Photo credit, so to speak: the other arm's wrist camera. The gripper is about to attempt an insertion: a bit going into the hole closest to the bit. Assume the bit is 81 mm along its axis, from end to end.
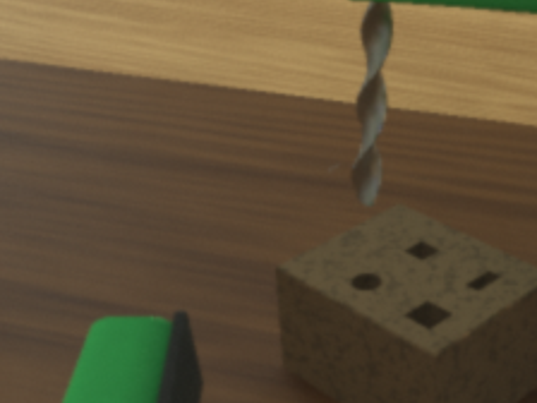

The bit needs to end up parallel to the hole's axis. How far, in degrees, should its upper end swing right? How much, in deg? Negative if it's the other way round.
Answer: -5
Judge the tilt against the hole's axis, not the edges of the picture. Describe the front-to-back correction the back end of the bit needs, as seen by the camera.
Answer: Leaning away from the camera
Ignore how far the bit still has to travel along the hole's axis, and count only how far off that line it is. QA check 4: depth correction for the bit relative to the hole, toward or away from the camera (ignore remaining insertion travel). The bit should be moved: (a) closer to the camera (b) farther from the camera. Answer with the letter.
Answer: b
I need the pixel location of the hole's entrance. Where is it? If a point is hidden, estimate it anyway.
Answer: (366, 281)
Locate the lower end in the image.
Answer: (364, 198)
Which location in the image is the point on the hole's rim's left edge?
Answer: (350, 282)
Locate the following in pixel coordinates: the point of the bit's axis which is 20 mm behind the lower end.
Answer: (371, 102)
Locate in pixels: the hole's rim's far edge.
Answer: (366, 273)
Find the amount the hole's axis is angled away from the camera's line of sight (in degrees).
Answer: 57
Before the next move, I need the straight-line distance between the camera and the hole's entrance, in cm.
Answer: 23.0 cm
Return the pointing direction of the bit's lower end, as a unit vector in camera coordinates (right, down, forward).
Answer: [-0.09, 0.87, 0.49]
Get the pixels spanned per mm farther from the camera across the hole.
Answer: 2.8
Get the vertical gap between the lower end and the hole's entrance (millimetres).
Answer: 20.5
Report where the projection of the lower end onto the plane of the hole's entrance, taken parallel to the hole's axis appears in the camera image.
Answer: (367, 290)
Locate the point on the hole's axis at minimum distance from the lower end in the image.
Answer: (363, 190)
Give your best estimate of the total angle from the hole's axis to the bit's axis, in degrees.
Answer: 6
